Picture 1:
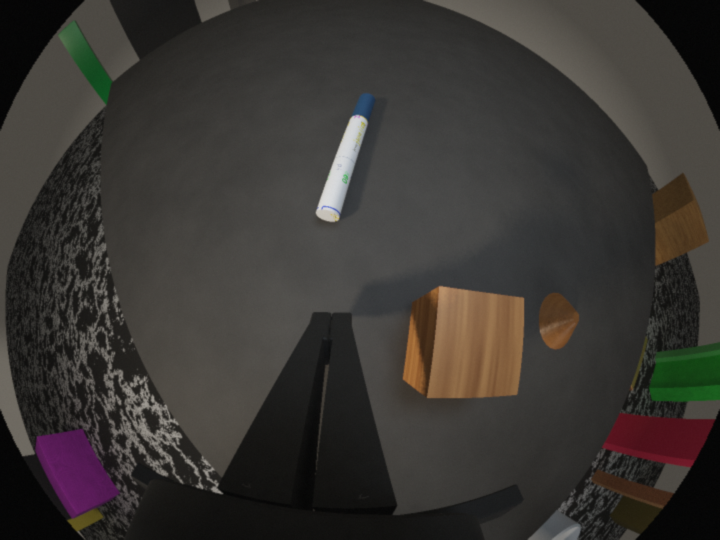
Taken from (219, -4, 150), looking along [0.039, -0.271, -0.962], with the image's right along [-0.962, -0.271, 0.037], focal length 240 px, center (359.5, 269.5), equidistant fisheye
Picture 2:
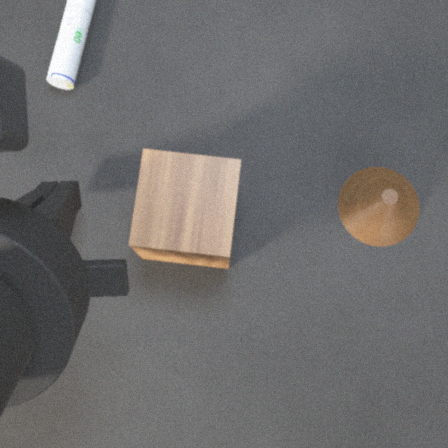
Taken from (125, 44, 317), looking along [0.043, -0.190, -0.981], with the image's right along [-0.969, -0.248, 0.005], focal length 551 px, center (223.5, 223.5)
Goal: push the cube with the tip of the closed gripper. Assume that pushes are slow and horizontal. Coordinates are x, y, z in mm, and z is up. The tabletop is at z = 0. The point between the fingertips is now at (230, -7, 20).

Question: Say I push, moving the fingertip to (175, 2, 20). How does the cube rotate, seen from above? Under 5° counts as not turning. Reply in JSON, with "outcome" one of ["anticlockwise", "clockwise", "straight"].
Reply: {"outcome": "anticlockwise"}

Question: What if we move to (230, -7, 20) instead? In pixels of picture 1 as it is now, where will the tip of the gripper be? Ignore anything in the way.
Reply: (332, 324)
